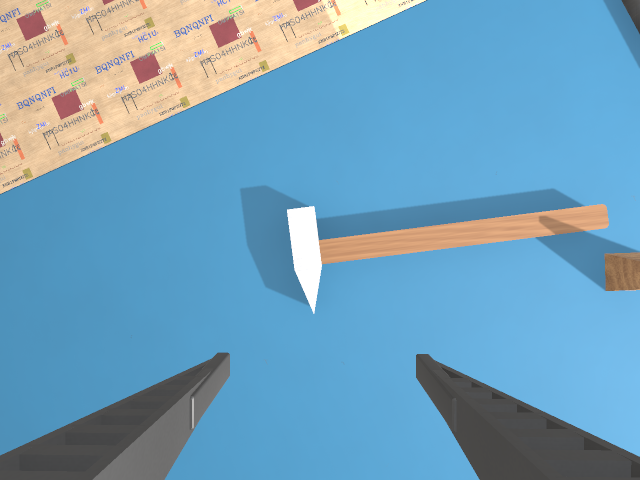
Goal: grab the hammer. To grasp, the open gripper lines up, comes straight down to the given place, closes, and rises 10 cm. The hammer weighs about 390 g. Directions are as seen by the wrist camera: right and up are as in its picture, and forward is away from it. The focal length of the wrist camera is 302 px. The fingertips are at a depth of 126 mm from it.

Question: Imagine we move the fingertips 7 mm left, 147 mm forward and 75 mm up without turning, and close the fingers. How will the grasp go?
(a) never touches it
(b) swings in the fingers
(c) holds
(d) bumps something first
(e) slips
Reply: c

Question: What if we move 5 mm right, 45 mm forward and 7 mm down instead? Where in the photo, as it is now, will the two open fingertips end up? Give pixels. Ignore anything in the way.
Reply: (262, 344) and (399, 344)

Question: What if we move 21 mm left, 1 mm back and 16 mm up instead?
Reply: (179, 326) and (365, 327)
